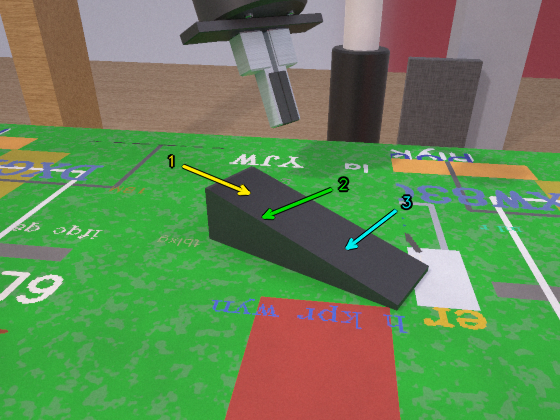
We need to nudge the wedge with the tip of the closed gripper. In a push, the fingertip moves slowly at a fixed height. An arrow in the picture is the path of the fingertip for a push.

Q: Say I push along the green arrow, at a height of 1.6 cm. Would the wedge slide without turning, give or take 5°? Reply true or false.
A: false
